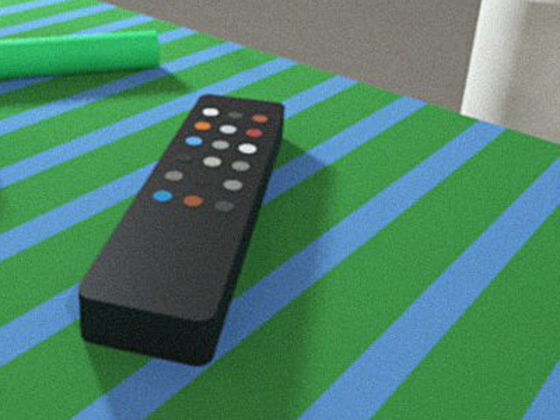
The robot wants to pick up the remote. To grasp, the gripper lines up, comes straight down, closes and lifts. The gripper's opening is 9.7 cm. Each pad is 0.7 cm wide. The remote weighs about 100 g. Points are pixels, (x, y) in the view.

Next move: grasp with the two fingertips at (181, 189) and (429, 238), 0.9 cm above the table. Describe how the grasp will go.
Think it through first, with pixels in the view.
Way in: a finger hits the remote at (172, 173).
Answer: A finger hits the remote on the way in.
